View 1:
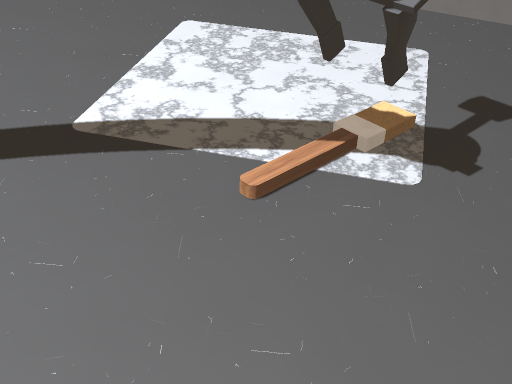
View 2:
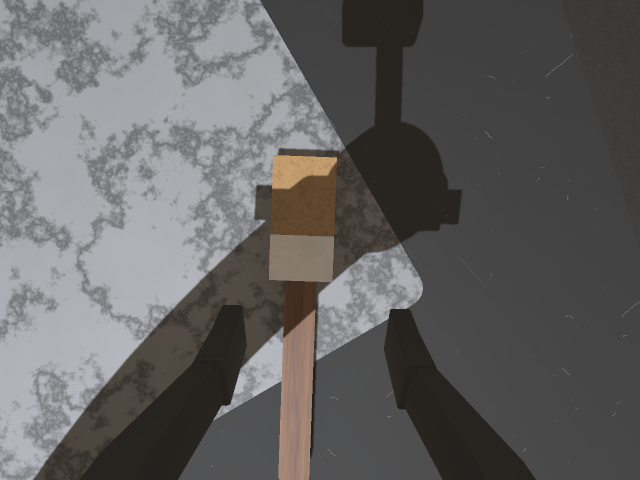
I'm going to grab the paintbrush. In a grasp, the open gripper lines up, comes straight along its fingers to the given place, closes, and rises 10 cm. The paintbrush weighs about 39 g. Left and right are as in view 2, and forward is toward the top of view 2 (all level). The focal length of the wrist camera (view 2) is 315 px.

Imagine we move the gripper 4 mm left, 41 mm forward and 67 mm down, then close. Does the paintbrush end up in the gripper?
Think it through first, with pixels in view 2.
Open fingertips: (265, 221) and (355, 224)
Their height above the table: 10 mm
Way in: clear.
The fingers overlap it by 7 mm from their tips.
Width at the pads: 36 mm
Once gripped, the pads press on it head-on.
Weight: about 39 g
Center of mass: (300, 294)
The pads can hold that.
Answer: Yes.

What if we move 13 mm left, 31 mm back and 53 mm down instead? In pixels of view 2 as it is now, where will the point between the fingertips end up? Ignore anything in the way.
(292, 355)

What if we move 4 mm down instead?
(316, 325)

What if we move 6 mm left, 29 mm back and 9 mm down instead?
(300, 393)

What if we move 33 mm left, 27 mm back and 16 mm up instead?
(213, 429)
